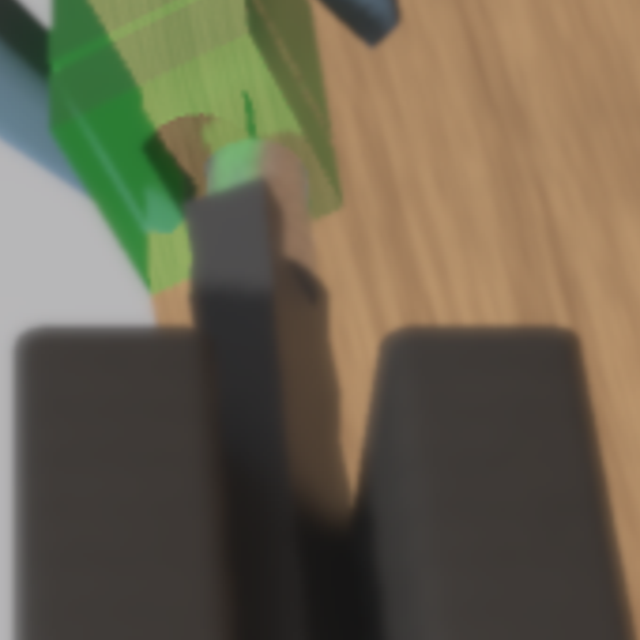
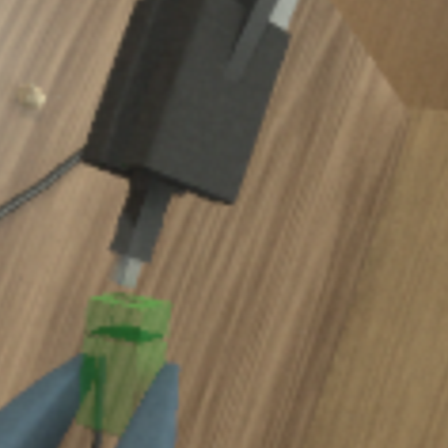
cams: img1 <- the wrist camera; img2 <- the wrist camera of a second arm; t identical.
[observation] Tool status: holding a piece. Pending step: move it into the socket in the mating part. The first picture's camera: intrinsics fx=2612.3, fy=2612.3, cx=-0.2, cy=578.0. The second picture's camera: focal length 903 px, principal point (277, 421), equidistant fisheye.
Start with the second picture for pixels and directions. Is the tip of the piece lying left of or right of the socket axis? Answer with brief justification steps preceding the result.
Leading end at (120, 284), socket at (130, 300)
Gap along the axis ≈ 2.3 mm
Pushed straight in, it lands at (119, 297)
Its miss has a component of 11.4 px left
Scale that way ≈ 5.6 px/mm
Offset = 11.4 / 5.6 = 2.0 mm
Answer: Left
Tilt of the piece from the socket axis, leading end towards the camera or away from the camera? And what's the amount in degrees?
8° towards
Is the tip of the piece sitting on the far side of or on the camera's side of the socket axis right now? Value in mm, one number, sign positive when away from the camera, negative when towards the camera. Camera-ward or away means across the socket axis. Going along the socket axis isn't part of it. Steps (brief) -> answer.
The second picture: leading end at (120, 284), socket at (130, 300)
The first picture: leading end at (251, 178), socket at (197, 169)
Let g be the gap along the axis, d the offset away from the second picture's camera, and s the offset to the right in the second picture
s ≈ -2.0 mm
In the second picture it looks 2.6 mm out along the axis: 0.99 g + 0.17 d = 2.6
In the first picture it looks 2.6 mm across the axis (right is positive): 0.78 d - 0.62 s = 2.6
Solving: g = 2.3 mm, d = 1.7 mm
Answer: 1.7
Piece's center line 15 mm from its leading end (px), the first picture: (270, 403)
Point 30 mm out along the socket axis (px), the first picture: (225, 528)
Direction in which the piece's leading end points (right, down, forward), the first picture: [0.00, -0.78, 0.62]
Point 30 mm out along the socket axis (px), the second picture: (152, 131)
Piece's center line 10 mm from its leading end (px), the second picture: (137, 231)
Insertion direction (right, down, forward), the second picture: [-0.15, 0.95, 0.28]
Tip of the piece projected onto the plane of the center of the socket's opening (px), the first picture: (248, 155)
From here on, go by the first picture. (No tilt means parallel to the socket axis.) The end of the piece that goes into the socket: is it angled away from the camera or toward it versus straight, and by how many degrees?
Toward the camera, 13°
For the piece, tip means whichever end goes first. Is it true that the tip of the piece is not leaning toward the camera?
No
